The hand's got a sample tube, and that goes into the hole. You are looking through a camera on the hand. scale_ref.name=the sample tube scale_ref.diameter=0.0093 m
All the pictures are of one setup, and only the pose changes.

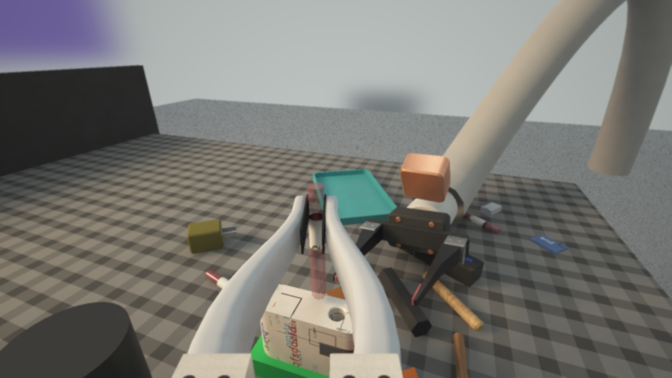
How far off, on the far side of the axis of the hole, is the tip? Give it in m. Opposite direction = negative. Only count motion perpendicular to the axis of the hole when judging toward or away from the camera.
0.0128
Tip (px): [319, 294]
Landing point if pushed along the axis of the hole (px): [319, 299]
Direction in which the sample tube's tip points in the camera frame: [0.00, 0.91, 0.42]

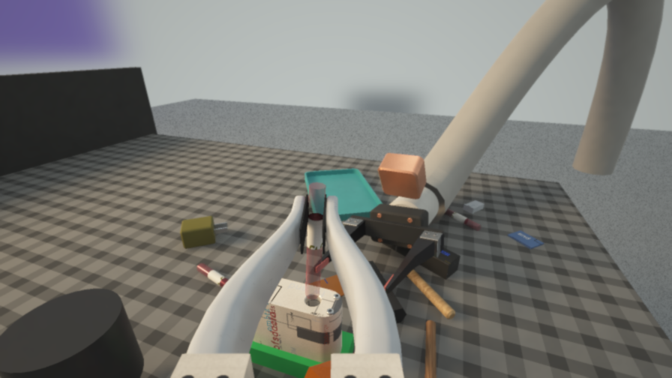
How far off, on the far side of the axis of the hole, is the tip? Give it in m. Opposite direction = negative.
-0.0051
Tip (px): [312, 294]
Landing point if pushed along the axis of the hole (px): [312, 305]
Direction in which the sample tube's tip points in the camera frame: [-0.07, 0.91, 0.42]

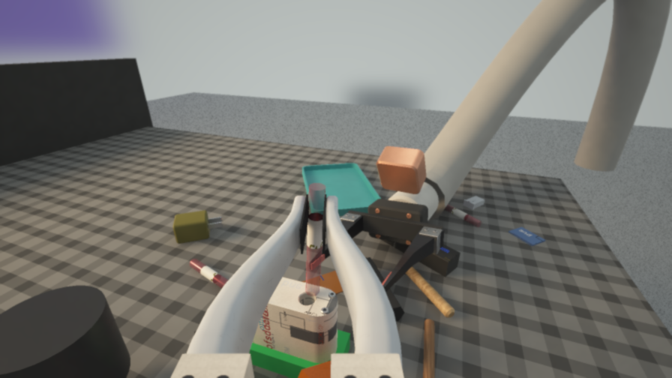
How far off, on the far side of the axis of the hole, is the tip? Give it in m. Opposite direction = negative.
0.0040
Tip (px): [312, 291]
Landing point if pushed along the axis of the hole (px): [312, 293]
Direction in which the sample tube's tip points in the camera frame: [-0.07, 0.89, 0.46]

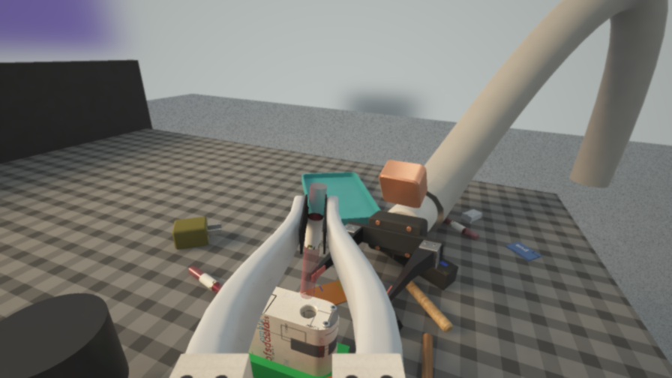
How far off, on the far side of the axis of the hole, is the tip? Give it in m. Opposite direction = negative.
0.0039
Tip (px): [307, 294]
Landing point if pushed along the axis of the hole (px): [307, 306]
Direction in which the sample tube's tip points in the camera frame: [-0.12, 0.90, 0.41]

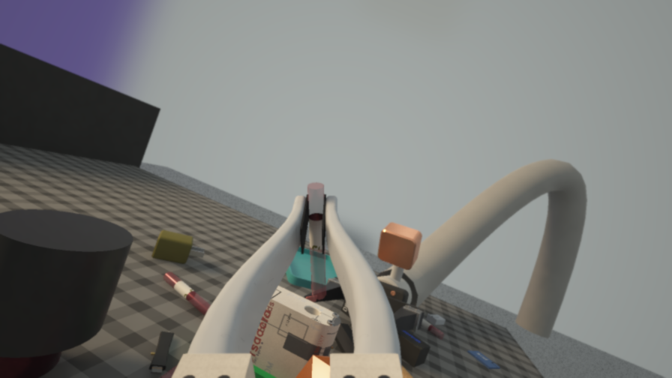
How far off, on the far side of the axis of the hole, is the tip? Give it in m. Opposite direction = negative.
-0.0027
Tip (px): [319, 294]
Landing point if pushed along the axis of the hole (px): [312, 312]
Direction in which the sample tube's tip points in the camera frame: [0.00, 0.91, 0.42]

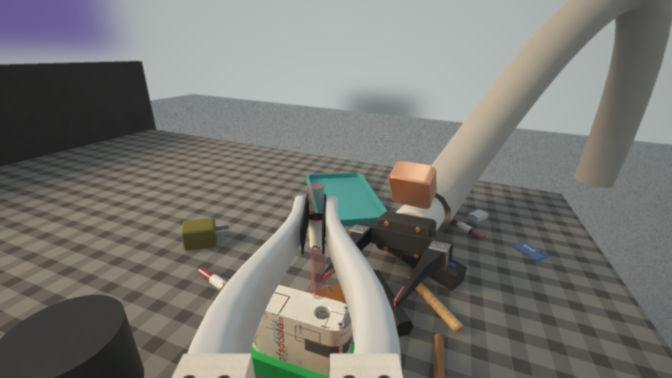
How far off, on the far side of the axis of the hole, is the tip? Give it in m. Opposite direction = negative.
0.0037
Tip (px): [319, 294]
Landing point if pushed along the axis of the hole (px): [318, 307]
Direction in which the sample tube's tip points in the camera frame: [0.00, 0.91, 0.42]
